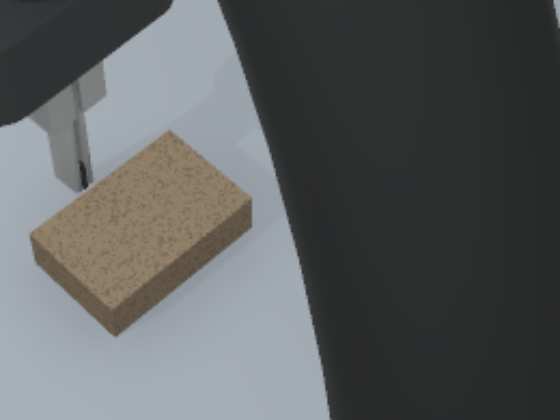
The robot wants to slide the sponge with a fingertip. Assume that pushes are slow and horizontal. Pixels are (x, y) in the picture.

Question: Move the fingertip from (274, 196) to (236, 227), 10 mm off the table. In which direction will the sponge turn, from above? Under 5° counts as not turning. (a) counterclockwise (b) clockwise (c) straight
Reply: b
